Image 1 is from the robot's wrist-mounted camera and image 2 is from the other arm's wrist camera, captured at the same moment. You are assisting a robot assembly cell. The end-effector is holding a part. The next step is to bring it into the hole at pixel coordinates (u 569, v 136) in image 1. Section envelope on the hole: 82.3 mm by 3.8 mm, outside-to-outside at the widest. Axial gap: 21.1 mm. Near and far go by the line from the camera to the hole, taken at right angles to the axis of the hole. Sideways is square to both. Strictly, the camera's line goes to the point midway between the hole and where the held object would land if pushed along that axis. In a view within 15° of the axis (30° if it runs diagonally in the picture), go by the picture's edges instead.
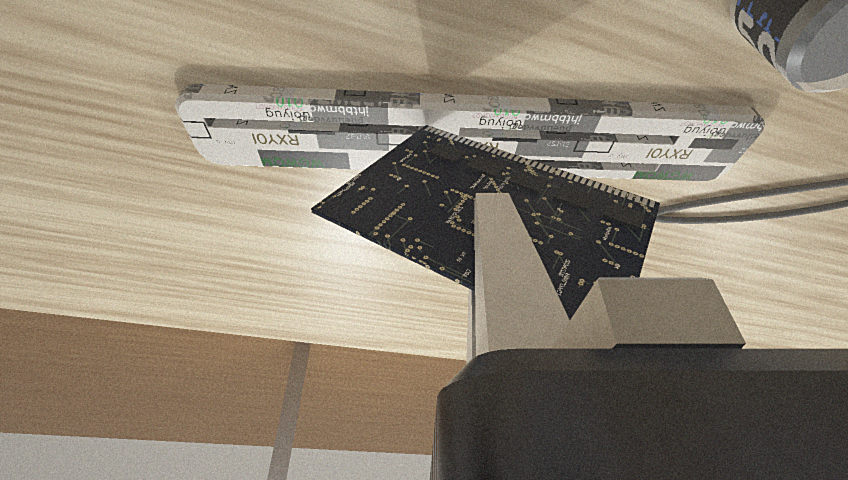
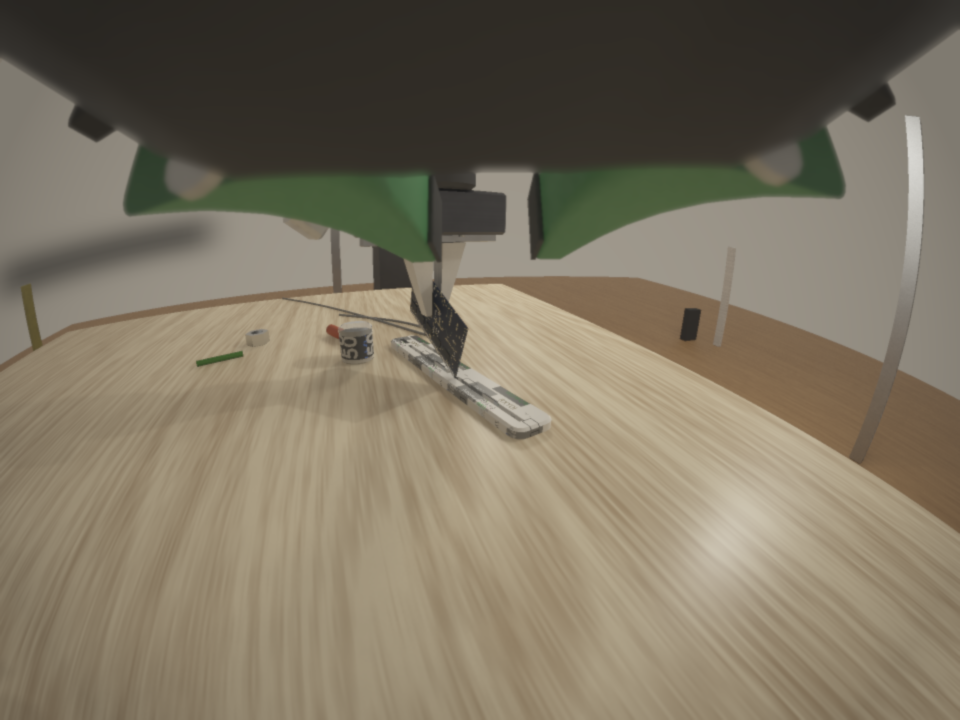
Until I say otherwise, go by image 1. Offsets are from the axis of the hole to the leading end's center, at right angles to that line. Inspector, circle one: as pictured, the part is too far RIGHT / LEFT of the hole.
Left

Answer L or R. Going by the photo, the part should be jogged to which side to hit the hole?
R

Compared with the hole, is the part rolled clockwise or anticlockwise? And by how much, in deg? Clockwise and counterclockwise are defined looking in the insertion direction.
Anticlockwise, 3°

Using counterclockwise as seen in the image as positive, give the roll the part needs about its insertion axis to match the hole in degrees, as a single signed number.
-3

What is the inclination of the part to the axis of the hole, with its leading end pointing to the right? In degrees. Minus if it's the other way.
23

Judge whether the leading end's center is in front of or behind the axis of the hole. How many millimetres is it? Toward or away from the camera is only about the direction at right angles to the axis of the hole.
In front, 14 mm

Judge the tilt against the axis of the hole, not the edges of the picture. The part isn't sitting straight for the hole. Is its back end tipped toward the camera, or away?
Toward

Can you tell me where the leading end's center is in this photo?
[530, 161]

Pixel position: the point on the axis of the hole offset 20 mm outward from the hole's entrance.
[582, 173]

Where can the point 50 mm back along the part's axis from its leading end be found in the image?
[459, 248]

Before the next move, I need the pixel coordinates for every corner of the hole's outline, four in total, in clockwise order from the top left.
[460, 127], [679, 136], [673, 144], [459, 136]

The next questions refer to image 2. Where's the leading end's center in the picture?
[431, 342]

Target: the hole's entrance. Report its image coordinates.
[427, 357]

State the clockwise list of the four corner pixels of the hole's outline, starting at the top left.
[407, 345], [411, 344], [451, 372], [447, 373]

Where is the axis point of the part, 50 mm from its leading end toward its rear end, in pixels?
[437, 299]

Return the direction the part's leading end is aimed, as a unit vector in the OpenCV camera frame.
[-0.19, 0.59, 0.78]

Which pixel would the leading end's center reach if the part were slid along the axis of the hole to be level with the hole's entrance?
[431, 365]

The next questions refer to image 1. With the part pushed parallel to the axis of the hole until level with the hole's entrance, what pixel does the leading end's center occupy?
[520, 121]
